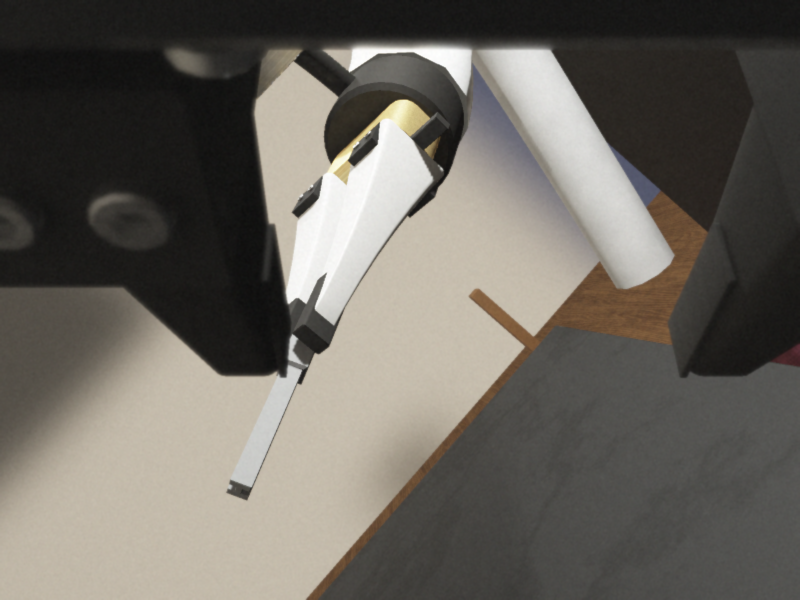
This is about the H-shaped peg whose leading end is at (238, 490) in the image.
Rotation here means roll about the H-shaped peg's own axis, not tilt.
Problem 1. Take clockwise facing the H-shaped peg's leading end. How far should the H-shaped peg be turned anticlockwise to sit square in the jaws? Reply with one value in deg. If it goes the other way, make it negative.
-25

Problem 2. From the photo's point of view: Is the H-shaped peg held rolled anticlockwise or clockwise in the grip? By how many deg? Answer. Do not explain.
25° anticlockwise

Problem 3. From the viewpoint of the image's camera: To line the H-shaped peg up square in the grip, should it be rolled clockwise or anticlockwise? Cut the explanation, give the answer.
Clockwise

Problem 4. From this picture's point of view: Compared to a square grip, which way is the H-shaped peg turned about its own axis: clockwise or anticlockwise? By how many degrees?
25° anticlockwise
